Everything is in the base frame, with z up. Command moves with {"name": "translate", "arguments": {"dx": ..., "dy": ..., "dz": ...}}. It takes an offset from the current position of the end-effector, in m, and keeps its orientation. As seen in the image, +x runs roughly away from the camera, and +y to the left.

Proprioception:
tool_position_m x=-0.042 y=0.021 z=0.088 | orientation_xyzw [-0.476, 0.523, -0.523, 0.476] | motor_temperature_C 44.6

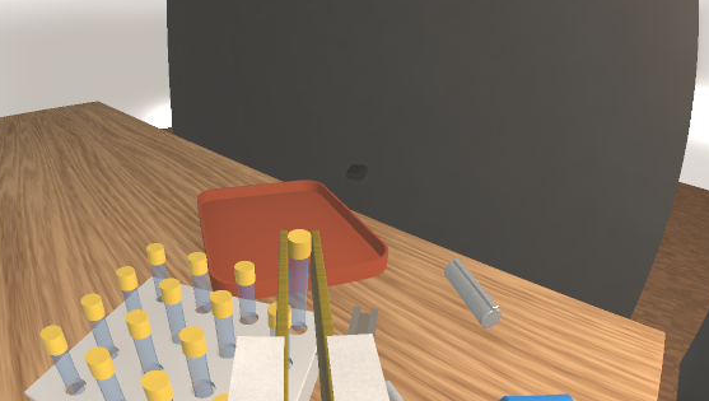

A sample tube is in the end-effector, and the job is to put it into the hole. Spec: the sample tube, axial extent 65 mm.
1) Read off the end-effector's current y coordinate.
0.021
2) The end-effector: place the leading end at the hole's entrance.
{"name": "translate", "arguments": {"dx": 0.004, "dy": -0.001, "dz": -0.002}}
